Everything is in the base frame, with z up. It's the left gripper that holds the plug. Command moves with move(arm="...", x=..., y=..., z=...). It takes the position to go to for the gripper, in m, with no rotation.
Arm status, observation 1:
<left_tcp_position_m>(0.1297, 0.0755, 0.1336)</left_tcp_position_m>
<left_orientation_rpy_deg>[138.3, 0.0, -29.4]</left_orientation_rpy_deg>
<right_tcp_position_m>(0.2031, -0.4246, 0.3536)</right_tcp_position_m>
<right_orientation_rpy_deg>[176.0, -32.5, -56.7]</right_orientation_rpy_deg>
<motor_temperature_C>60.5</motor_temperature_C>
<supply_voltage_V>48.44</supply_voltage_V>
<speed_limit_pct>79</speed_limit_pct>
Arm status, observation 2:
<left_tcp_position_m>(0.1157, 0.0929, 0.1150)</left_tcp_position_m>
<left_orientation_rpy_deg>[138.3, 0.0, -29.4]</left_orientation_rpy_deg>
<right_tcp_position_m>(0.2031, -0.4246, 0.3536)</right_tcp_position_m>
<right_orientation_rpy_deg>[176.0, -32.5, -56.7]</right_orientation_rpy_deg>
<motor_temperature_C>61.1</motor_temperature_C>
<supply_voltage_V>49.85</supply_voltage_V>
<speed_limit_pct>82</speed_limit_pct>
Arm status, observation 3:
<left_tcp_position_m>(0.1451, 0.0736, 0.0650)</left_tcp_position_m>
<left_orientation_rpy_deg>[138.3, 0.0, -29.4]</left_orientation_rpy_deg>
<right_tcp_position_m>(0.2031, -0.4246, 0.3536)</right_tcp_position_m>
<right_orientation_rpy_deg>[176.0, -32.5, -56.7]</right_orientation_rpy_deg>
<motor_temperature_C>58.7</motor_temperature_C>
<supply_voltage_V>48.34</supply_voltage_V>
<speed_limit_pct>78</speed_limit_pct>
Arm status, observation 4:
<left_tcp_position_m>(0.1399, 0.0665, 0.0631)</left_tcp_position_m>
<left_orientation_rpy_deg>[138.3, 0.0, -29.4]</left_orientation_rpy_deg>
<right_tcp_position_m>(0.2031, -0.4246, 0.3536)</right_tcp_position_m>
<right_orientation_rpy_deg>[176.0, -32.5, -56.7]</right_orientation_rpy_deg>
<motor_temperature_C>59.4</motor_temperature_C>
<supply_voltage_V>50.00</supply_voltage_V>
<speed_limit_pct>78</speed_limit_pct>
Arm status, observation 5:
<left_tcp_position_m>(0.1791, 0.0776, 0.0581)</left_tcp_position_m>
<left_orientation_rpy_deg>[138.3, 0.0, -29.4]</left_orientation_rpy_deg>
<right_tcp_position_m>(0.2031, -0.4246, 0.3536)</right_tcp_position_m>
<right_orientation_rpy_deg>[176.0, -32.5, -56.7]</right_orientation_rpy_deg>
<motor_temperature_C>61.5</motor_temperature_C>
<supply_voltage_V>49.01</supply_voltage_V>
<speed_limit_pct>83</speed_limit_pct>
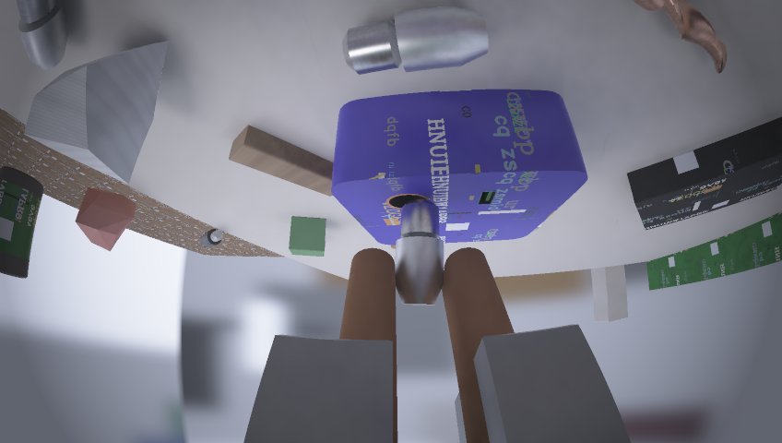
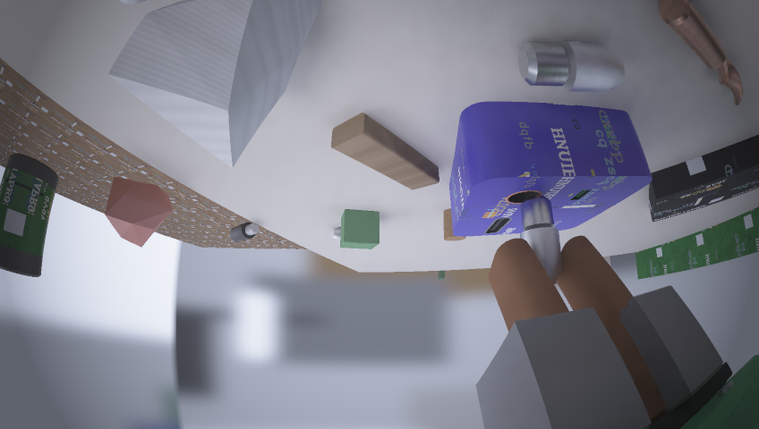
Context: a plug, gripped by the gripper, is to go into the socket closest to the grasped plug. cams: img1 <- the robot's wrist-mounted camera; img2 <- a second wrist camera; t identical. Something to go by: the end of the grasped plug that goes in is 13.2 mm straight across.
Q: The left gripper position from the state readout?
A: (0.1791, 0.0776, 0.0581)

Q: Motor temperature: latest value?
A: 61.5 C

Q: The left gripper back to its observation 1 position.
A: move(arm="left", x=0.1297, y=0.0755, z=0.1336)
